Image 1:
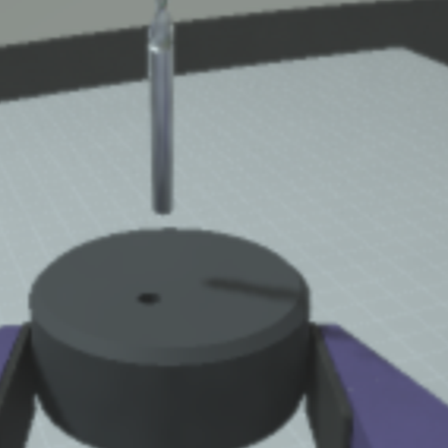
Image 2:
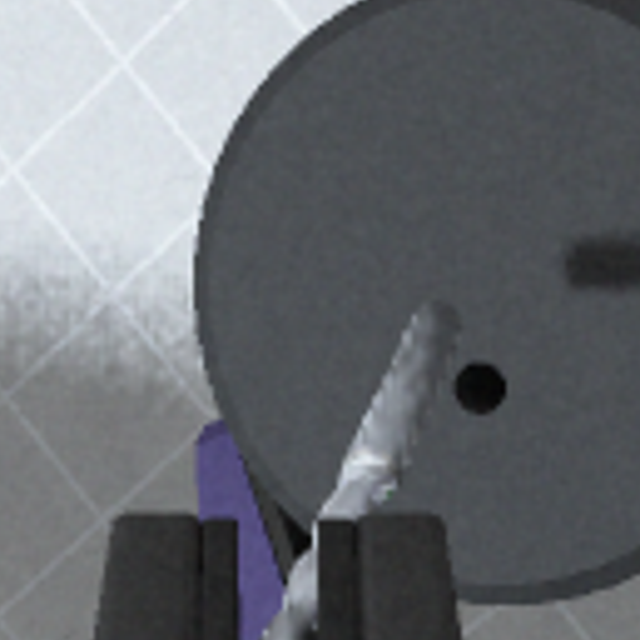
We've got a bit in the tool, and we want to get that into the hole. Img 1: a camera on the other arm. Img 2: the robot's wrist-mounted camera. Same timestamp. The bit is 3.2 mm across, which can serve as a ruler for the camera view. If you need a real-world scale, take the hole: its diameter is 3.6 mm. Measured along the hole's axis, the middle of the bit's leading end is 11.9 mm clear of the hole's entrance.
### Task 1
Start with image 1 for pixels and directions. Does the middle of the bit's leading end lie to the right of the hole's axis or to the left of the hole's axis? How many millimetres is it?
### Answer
Right, 2 mm
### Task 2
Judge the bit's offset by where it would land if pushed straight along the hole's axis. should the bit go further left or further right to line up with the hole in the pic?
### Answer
further left
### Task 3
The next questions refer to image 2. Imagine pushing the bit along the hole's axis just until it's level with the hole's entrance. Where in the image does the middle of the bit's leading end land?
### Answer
(481, 311)
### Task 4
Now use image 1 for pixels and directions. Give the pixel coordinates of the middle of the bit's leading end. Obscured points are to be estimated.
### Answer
(163, 209)
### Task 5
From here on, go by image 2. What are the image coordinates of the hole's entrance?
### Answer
(480, 388)
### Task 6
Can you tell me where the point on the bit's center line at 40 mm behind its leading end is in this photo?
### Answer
(327, 570)
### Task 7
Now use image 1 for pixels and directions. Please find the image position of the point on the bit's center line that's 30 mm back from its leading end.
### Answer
(160, 22)
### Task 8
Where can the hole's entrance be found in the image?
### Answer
(149, 298)
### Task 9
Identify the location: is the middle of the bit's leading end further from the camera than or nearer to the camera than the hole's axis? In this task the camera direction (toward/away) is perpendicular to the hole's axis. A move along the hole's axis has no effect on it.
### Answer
Further
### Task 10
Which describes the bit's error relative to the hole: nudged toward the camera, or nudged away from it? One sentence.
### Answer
It's nudged away from the camera.
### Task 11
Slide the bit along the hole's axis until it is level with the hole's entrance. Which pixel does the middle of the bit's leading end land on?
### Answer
(163, 283)
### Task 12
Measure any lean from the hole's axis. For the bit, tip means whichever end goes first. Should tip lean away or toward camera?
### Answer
toward
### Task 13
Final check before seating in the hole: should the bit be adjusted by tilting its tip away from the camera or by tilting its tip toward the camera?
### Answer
It should be adjusted by tilting its tip 15° toward the camera.
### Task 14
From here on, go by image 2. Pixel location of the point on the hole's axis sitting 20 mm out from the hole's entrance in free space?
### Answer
(405, 417)
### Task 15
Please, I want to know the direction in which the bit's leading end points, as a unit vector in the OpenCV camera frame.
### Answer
[0.19, -0.39, 0.90]
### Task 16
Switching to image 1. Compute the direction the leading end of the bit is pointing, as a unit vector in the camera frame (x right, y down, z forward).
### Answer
[-0.01, 0.76, 0.65]
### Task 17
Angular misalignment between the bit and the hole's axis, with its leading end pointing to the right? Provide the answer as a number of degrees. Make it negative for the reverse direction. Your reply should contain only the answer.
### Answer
+1
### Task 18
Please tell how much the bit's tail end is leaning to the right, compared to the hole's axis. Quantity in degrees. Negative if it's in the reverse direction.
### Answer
-1
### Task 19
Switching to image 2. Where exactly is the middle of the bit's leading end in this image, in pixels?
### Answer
(438, 324)
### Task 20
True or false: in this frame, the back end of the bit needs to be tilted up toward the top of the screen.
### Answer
True
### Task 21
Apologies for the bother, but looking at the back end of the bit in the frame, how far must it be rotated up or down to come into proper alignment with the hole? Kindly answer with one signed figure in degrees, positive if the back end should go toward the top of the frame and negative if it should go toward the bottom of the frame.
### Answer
+14°
